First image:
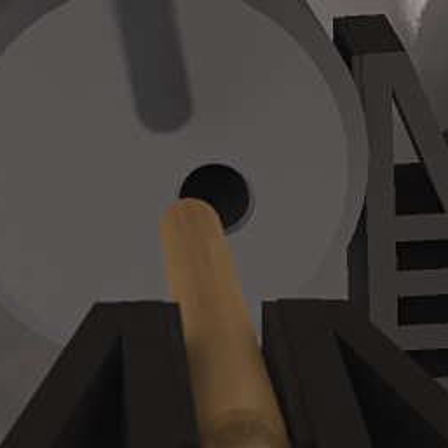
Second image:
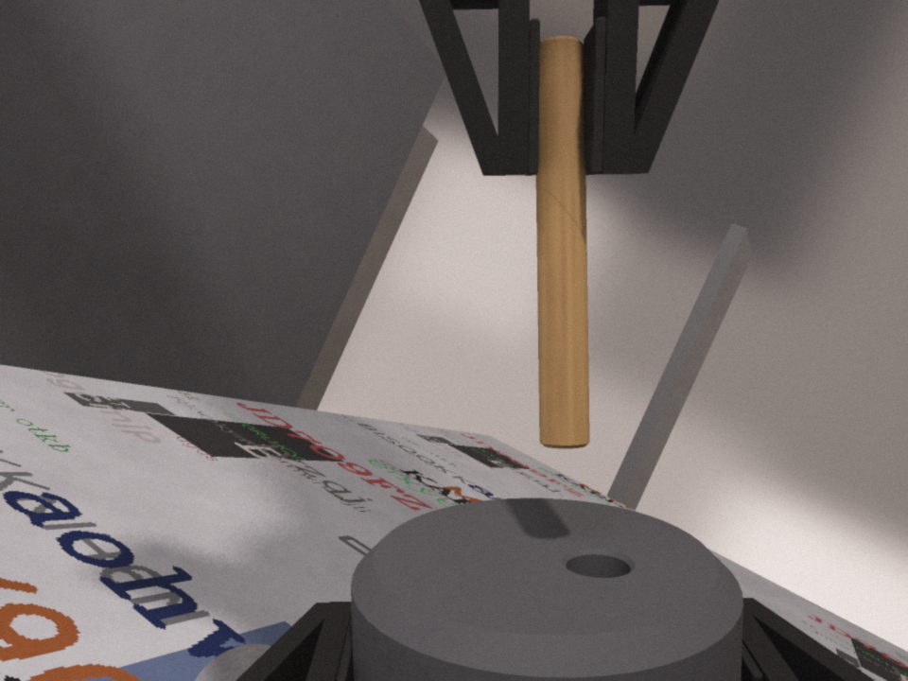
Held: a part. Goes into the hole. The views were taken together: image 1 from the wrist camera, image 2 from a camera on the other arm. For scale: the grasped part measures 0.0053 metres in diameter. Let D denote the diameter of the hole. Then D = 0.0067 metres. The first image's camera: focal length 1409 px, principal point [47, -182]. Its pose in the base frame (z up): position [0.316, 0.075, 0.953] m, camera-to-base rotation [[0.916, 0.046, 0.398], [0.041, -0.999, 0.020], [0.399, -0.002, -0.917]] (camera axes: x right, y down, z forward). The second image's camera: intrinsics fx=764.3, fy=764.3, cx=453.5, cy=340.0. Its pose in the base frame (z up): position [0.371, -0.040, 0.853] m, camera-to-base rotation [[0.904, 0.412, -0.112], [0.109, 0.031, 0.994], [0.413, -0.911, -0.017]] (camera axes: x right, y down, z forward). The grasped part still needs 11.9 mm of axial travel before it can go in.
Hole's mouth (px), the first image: [215, 199]
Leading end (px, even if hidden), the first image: [189, 227]
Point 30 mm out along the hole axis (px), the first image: [255, 360]
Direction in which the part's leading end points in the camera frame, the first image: [0.03, -0.01, 1.00]
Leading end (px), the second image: [564, 445]
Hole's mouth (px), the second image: [598, 562]
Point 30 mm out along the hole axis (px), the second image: [601, 276]
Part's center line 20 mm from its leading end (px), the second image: [561, 258]
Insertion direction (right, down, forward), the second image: [0.01, 0.99, 0.12]
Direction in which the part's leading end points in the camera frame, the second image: [0.01, 1.00, 0.00]
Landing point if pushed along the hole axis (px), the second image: [564, 553]
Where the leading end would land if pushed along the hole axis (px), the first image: [179, 175]
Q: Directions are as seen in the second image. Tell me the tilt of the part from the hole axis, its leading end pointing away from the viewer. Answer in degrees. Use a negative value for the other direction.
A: -7
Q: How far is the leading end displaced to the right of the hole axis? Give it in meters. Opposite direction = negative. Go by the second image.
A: -0.0036
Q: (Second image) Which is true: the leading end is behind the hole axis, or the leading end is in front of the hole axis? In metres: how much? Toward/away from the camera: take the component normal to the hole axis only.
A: Behind, 0.0020 m
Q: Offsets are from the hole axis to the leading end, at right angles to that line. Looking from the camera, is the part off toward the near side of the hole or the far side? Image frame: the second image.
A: Far side
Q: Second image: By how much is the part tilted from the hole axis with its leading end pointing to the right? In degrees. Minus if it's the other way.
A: +1
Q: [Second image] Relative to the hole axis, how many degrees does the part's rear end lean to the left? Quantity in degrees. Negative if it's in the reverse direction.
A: +1
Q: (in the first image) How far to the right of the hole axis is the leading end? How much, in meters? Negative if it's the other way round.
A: -0.0028
